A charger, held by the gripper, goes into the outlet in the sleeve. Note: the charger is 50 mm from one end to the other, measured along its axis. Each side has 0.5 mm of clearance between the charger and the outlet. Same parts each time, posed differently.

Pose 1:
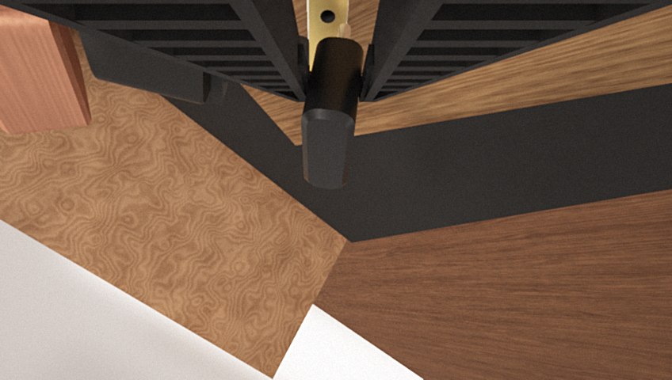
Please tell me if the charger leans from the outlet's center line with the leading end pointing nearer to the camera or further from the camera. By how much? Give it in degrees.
0.0°
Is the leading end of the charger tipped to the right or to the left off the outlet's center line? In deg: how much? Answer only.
6.7° right
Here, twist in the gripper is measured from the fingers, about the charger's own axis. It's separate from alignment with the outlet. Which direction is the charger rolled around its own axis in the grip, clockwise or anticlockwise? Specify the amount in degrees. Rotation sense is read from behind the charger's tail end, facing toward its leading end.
2.5° clockwise
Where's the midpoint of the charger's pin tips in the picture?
(343, 49)
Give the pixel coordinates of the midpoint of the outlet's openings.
(327, 38)

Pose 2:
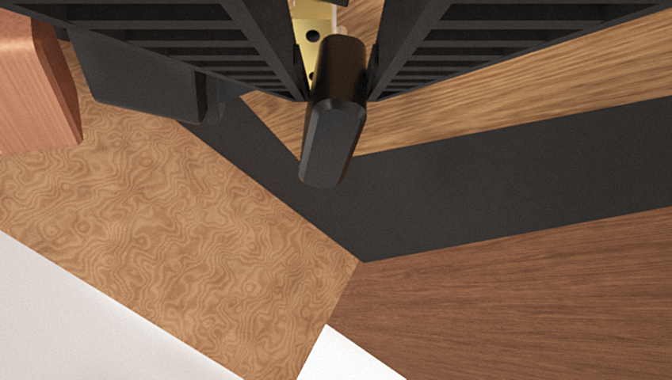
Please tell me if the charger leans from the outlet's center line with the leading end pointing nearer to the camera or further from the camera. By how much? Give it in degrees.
1.7° further
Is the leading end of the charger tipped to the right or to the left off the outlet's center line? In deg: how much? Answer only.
1.6° right
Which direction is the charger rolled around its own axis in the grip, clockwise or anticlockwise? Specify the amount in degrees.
12.0° clockwise
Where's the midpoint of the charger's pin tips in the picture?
(335, 52)
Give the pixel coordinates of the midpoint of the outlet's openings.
(314, 57)
